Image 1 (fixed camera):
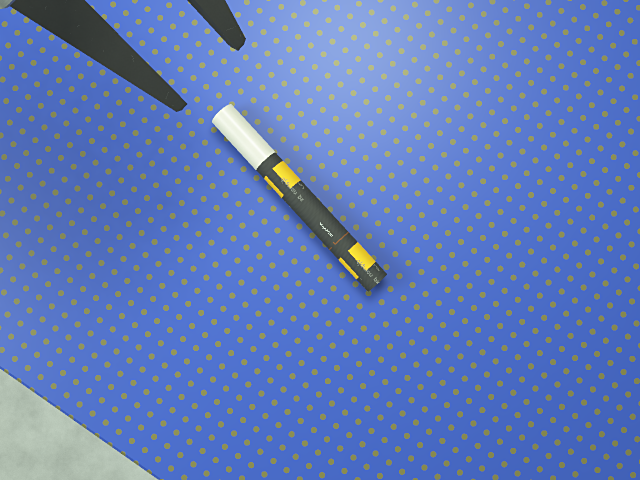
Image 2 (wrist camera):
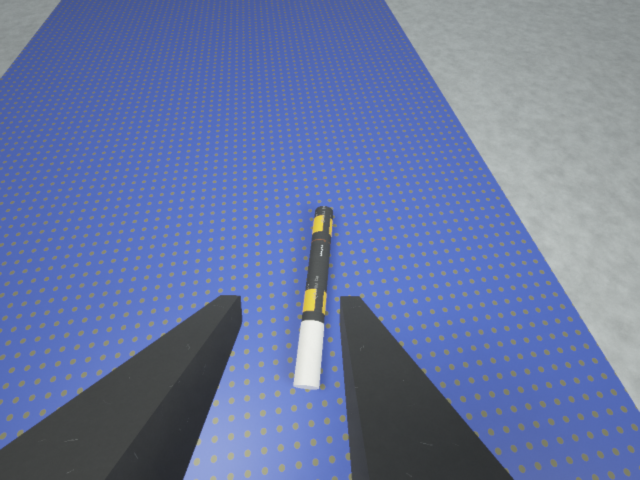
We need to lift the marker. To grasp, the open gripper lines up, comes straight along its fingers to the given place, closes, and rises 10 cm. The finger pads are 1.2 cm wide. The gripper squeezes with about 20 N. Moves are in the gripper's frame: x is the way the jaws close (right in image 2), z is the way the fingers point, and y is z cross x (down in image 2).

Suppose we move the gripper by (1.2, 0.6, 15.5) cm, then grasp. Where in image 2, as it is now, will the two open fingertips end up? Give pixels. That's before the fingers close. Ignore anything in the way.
(303, 222) and (344, 222)

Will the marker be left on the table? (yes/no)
no

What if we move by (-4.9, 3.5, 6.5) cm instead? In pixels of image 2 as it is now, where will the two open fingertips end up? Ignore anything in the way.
(189, 305) and (248, 305)

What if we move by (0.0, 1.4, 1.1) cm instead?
(250, 327) and (337, 327)
